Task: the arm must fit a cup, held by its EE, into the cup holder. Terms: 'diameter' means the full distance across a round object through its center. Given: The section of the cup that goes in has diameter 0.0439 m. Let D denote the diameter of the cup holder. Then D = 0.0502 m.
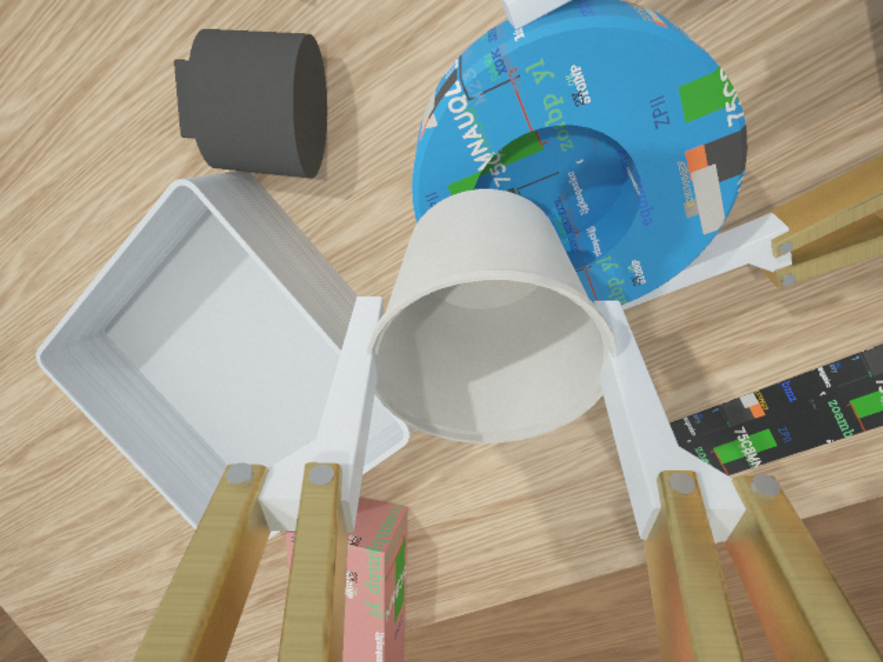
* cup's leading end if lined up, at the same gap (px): (559, 229)
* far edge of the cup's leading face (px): (493, 308)
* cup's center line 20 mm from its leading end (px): (485, 299)
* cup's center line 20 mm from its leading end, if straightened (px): (484, 297)
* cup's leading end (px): (482, 254)
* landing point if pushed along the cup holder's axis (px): (481, 231)
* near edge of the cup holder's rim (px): (547, 126)
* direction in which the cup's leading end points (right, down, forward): [0.01, -0.70, 0.71]
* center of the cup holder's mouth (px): (554, 206)
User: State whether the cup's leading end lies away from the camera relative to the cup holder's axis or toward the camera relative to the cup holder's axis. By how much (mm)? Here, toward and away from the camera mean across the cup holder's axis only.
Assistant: 5 mm away
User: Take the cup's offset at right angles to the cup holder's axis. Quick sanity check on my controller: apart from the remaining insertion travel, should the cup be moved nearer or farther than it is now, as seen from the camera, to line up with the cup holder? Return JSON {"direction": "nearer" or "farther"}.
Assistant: {"direction": "nearer"}
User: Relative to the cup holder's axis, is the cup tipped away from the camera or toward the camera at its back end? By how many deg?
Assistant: 2° away
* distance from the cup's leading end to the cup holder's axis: 23 mm
